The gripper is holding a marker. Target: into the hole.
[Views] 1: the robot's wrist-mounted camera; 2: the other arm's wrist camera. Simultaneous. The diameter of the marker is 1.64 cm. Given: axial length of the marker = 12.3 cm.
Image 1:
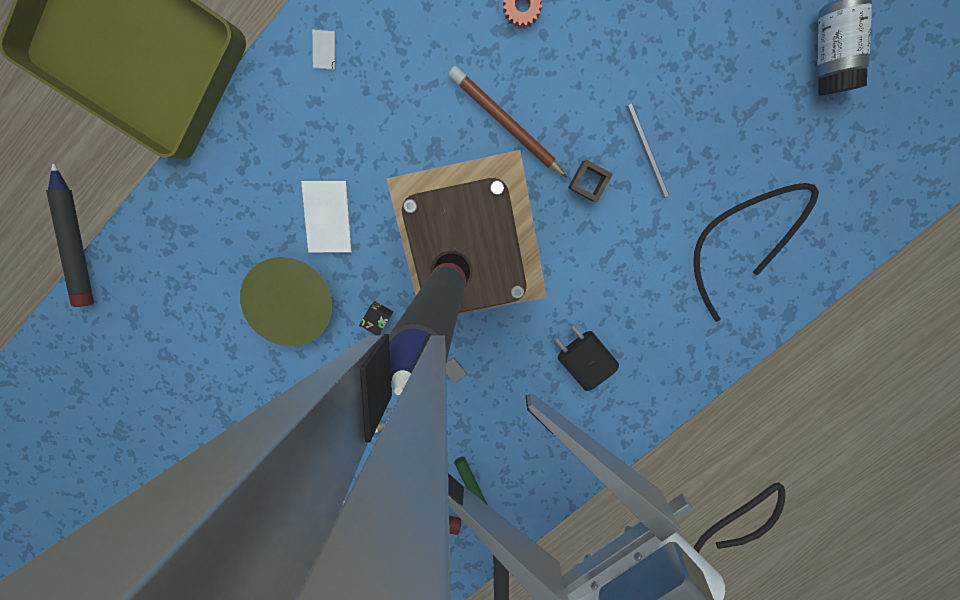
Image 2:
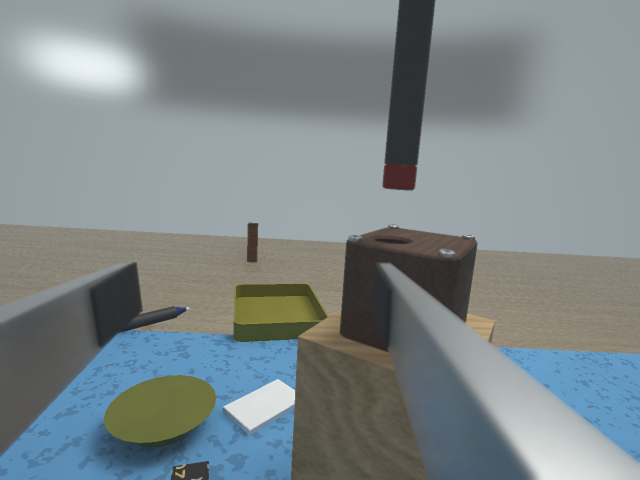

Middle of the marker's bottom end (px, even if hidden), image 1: (448, 279)
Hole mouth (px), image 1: (451, 271)
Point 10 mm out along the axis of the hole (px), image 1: (450, 275)
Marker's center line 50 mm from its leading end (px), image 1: (436, 305)
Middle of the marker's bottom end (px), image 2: (398, 189)
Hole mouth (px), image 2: (391, 239)
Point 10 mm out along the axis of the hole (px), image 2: (393, 220)
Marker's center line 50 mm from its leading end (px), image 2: (408, 85)
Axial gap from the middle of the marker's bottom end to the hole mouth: 26 mm
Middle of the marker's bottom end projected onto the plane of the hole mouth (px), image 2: (393, 239)
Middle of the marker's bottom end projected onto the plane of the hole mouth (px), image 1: (452, 270)
